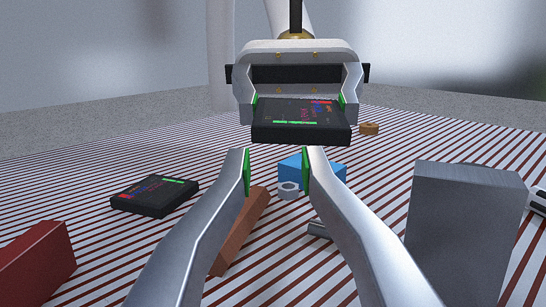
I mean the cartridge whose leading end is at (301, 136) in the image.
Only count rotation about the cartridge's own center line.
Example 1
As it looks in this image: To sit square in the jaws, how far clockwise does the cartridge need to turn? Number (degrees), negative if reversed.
-3
